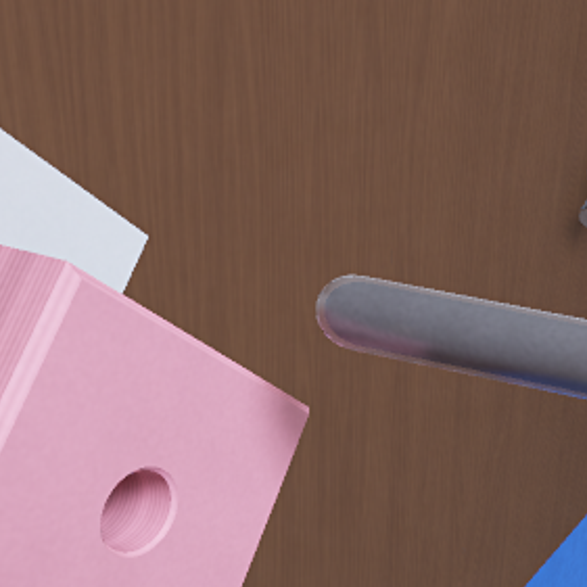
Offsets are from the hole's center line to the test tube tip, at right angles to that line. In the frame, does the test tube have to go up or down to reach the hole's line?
It has to go down in the frame.
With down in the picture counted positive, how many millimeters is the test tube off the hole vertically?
-27 mm
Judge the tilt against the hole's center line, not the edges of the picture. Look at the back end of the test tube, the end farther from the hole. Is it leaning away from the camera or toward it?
Toward it
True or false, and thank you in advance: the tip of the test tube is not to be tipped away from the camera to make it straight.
True
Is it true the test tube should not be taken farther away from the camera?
Yes
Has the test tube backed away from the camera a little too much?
Yes
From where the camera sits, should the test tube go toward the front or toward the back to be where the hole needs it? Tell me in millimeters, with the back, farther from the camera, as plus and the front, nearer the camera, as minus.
-3 mm
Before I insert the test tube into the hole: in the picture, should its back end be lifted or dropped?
Dropped
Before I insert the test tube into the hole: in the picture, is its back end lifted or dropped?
Lifted
